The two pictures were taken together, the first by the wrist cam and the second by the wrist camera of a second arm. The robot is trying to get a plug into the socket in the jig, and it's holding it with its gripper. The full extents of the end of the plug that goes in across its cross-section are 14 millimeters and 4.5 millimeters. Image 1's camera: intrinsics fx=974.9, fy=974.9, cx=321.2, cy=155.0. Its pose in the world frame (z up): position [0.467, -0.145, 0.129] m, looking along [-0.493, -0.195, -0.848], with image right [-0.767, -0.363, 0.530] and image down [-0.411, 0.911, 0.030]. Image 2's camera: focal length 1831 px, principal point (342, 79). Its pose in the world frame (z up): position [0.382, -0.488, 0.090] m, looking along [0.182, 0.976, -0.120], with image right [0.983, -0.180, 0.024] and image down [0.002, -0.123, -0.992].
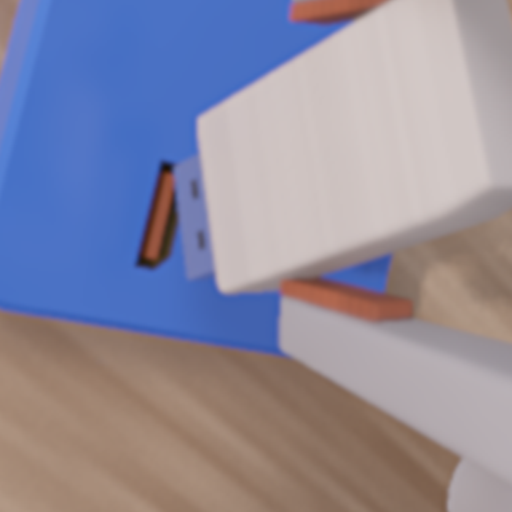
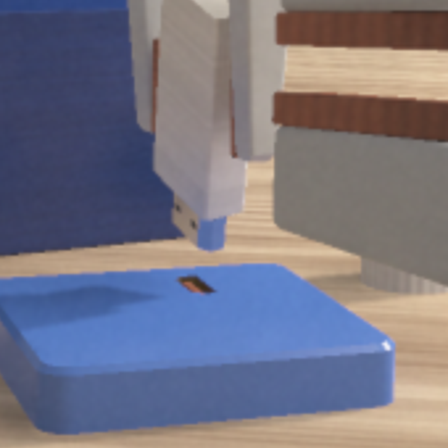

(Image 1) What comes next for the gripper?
Tilt the plug's back end 20° down in the image and 4° towards the camera, pivoting on its tip. Twist it 13° clockwise, as seen from its back end. Then guide it straight in.
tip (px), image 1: (195, 223)
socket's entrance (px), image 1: (163, 216)
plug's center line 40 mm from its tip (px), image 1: (424, 117)
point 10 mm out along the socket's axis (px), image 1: (196, 223)
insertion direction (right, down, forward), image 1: [-0.53, -0.03, 0.85]
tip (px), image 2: (195, 233)
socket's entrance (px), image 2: (194, 284)
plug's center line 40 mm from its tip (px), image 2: (207, 40)
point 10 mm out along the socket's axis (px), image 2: (195, 231)
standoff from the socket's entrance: 9.7 mm
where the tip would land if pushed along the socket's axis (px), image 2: (194, 284)
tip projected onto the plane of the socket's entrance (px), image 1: (163, 216)

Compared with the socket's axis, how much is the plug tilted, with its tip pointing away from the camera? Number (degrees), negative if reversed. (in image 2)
21

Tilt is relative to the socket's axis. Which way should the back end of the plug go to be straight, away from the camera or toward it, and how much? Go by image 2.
Away from the camera, 21 degrees.
